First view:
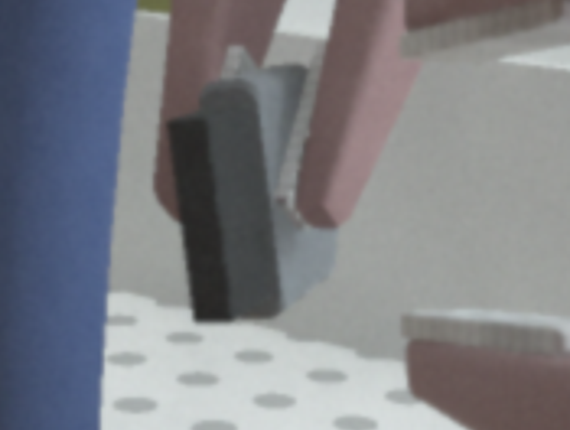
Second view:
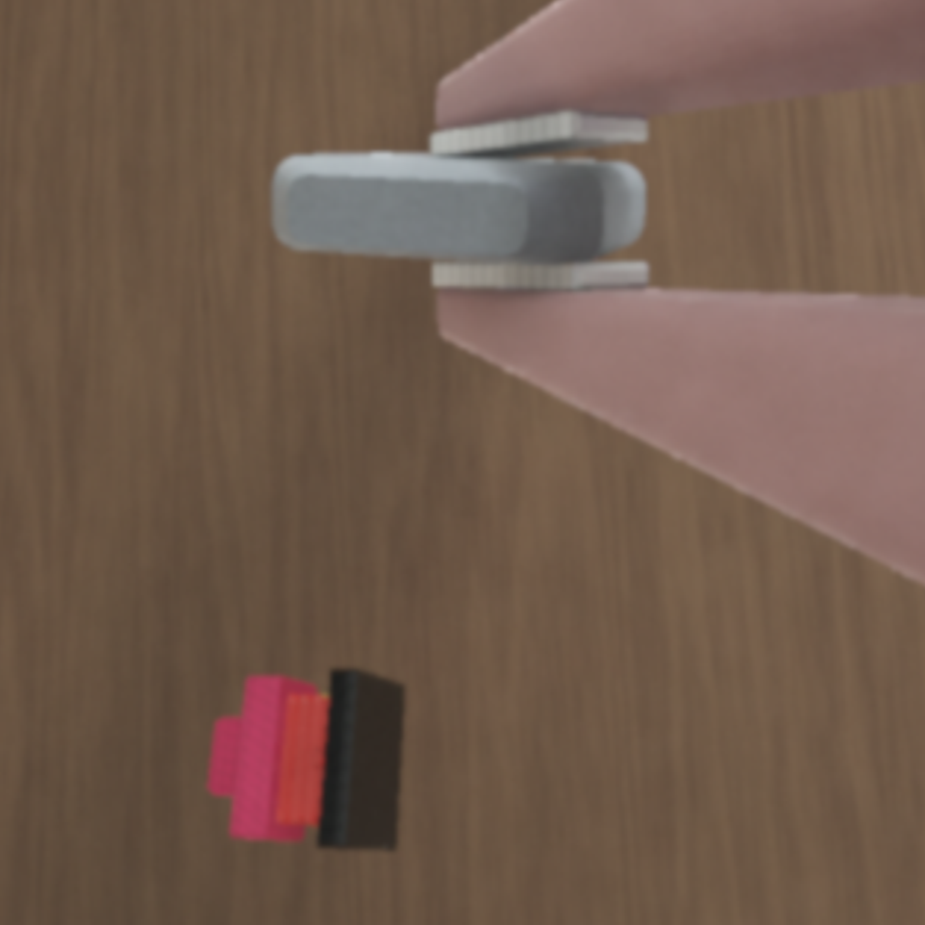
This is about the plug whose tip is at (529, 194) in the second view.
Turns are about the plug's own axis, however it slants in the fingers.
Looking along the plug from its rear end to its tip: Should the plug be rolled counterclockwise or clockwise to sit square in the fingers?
Counterclockwise
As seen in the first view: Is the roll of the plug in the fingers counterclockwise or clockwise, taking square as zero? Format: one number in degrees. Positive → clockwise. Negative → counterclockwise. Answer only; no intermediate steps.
-3.7
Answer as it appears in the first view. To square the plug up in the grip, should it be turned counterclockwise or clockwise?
Clockwise
